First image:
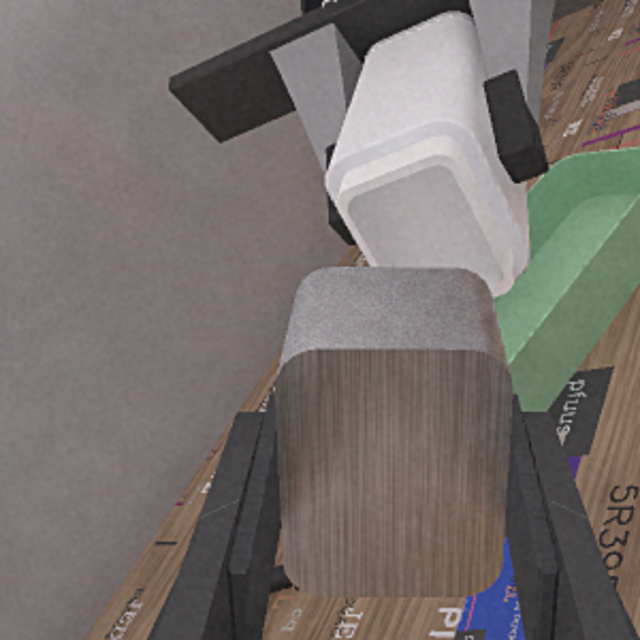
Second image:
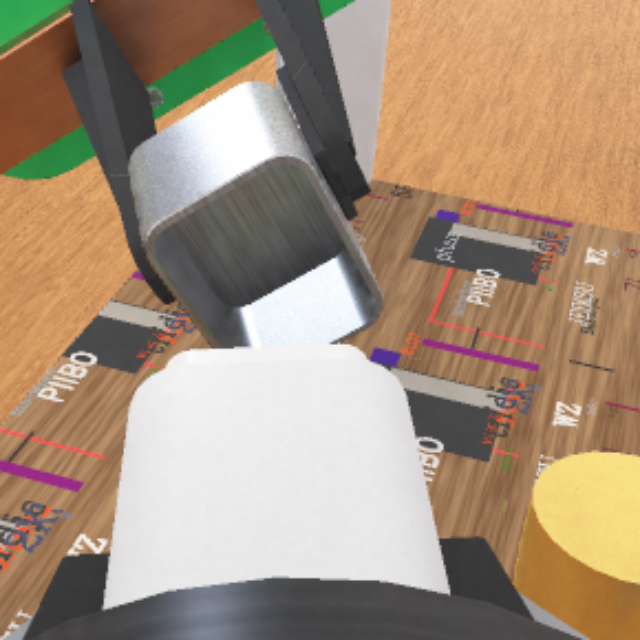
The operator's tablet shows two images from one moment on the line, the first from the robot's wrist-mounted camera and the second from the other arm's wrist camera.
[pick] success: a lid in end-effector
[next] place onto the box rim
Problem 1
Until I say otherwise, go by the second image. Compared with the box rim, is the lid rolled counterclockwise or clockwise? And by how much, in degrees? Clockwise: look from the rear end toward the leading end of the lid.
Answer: 26 degrees clockwise
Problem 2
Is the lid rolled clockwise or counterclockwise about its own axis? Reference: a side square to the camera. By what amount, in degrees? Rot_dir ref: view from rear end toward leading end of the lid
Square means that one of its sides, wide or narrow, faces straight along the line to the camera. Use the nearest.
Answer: 12 degrees clockwise
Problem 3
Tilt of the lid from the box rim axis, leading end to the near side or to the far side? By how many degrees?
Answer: 7 degrees to the far side
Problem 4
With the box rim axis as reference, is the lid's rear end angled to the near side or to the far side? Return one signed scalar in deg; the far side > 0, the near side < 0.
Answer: -7
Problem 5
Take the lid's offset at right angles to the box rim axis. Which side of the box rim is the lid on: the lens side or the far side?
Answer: the lens side
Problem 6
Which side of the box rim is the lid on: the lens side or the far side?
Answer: the lens side
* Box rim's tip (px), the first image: (426, 243)
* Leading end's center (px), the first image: (393, 379)
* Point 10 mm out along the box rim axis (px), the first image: (423, 272)
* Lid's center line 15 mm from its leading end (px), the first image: (393, 437)
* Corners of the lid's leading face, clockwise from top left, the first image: (294, 265), (493, 266), (483, 482), (302, 481)
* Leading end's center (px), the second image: (270, 279)
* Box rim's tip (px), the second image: (270, 458)
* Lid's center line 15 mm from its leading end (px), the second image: (253, 228)
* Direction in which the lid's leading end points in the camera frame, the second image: [0.20, 0.70, -0.68]
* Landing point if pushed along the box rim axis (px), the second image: (279, 439)
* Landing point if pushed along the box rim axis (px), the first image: (414, 233)
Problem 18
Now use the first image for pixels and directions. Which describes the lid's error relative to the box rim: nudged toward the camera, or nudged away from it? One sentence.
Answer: It's nudged toward the camera.
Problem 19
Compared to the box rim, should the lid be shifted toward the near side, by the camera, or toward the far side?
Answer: Toward the far side, 2 mm.
